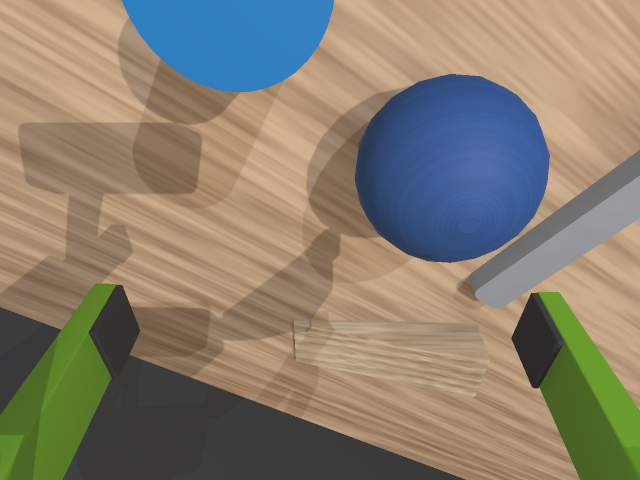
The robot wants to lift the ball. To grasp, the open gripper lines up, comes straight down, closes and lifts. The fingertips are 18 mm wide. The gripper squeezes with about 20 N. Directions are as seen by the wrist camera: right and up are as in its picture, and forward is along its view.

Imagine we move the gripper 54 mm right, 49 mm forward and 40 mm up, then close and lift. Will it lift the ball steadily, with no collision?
Yes

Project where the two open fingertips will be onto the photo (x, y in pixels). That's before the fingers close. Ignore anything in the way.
(328, 183) and (598, 187)

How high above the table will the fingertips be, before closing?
42 mm
